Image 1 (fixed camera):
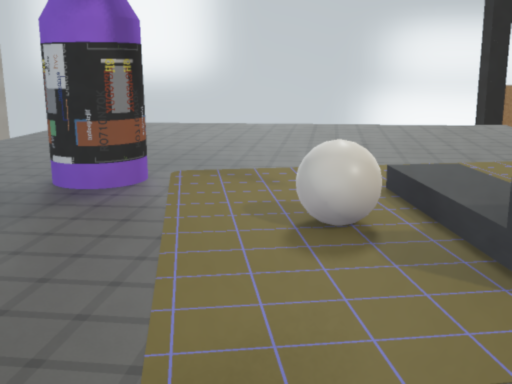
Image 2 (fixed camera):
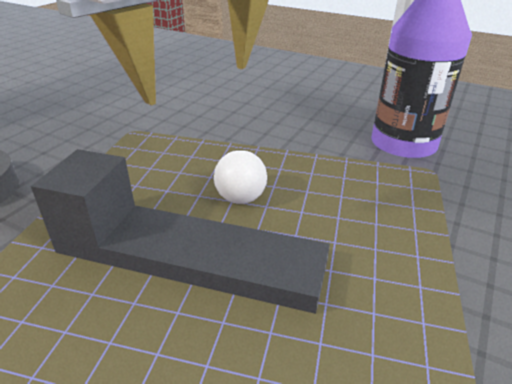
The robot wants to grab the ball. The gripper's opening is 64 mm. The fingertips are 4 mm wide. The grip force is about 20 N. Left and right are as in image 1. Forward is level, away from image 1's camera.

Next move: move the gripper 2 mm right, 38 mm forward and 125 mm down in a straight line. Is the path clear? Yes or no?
No
